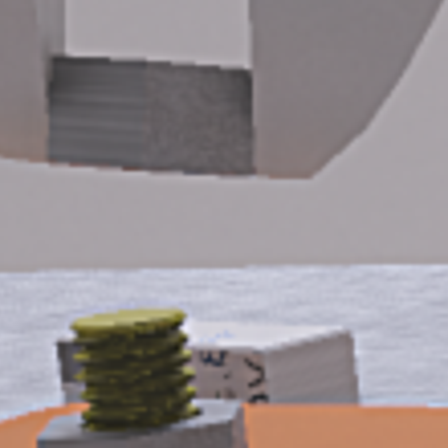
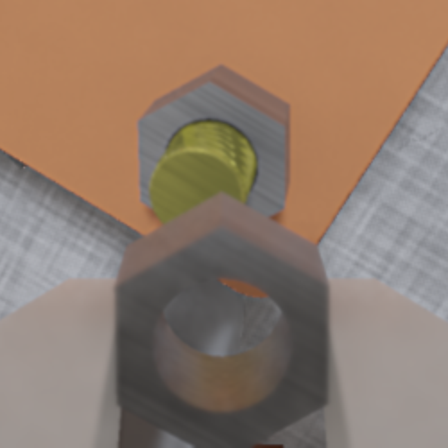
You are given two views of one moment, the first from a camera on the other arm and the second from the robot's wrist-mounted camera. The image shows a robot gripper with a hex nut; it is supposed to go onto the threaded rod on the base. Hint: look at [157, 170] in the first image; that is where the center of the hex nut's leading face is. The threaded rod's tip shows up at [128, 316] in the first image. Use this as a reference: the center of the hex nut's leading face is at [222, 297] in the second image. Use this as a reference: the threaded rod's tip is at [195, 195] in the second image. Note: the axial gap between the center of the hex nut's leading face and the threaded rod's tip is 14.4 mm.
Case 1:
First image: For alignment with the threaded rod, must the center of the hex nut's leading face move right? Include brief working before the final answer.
Leading end at [157, 170], threaded rod at [128, 316]
Gap along the axis ≈ 14.4 mm
Pushed straight on, it lands at [175, 318]
Its miss has a component of 47.0 px right
Scale that way ≈ 10.3 px/mm
Offset = 47.0 / 10.3 = 4.6 mm
Final answer: No
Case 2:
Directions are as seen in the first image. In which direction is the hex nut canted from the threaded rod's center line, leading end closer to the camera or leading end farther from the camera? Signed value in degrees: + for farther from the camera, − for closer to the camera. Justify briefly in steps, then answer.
If it were straight, the hex nut would be seen about 86° from end-on
It's seen about 89° from end-on
Its tail end leans 89 - 86 = 3° farther from the camera, so its leading end points closer to the camera
Final answer: -3
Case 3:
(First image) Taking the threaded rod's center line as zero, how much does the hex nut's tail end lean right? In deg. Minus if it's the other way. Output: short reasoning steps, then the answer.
Leading end at [157, 170]
10 mm back along its center line: [161, 66]
If it were straight, that would be at [144, 66]
The difference has a component of 17.5 px right
At about 10.57 px/mm, that's 17.5 / 10.57 = 1.7 mm
Its tail end leans asin(1.7 / 10) = 10° that way, so its leading end points left
Final answer: +10
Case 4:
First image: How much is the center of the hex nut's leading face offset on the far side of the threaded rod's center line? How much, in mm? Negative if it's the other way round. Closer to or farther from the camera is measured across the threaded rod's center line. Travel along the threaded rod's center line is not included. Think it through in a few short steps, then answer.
The first image: leading end at [157, 170], threaded rod at [128, 316]
The second image: leading end at [222, 297], threaded rod at [195, 195]
Let g be the gap along the axis, d the offset away from the first image's camera, and s the offset to the right in the first image
s ≈ 4.6 mm
In the first image it looks 13.6 mm out along the axis: 0.99 g + 0.13 d = 13.6
In the second image it looks 8.0 mm out along the axis: 0.42 g - 0.76 d - 0.5 s = 8.0
Solving: g = 14.5 mm, d = -5.6 mm
Final answer: -5.6
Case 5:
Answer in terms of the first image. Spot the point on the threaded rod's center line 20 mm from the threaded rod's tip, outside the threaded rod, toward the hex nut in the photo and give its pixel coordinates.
[102, 114]
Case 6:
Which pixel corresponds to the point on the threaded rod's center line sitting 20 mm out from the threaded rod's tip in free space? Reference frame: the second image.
[157, 275]
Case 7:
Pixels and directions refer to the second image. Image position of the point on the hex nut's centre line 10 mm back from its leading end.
[222, 344]
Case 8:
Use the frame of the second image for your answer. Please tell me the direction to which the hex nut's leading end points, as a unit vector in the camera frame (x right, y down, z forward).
[0.00, -0.10, 1.00]
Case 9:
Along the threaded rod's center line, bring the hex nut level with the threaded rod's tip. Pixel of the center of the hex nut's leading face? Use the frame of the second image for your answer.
[241, 236]
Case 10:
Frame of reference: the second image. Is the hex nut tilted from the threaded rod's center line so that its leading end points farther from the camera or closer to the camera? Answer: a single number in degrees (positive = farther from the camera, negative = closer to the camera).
+8
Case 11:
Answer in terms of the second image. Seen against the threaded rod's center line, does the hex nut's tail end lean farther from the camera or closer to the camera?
Closer
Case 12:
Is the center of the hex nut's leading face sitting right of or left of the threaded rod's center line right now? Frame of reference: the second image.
Right
